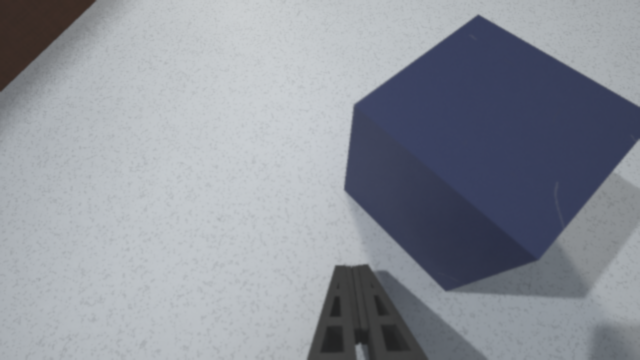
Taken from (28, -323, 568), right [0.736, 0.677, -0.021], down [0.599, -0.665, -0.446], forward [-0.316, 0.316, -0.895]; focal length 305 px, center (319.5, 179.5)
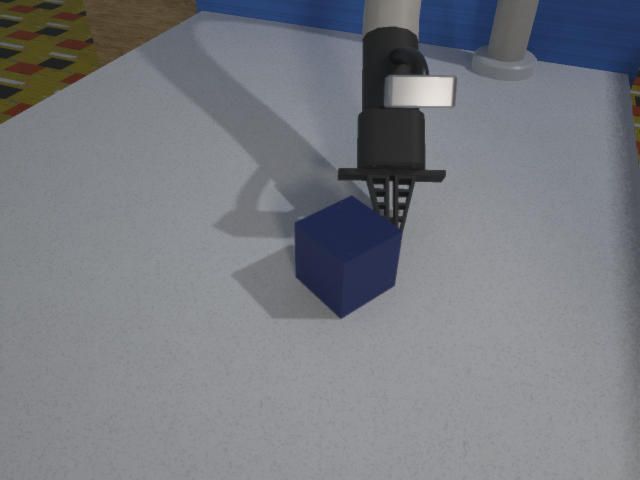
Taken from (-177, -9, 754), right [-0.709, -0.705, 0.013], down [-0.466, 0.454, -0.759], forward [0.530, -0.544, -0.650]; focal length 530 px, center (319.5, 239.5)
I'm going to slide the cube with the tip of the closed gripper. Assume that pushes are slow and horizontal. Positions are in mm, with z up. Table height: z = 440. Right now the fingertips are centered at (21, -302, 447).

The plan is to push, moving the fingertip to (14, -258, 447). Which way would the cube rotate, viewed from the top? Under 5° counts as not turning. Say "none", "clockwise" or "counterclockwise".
clockwise

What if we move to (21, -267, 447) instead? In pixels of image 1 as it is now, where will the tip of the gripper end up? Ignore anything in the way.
(404, 209)

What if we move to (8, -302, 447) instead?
(326, 249)
